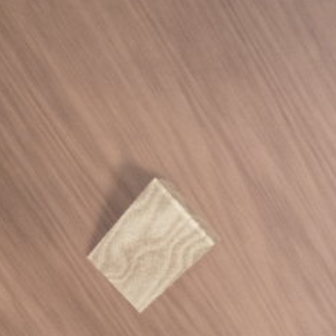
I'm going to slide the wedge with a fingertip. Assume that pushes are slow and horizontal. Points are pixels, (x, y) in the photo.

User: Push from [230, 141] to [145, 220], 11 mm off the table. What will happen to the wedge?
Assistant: It slides, and turns counterclockwise by about 40° (seen from above).
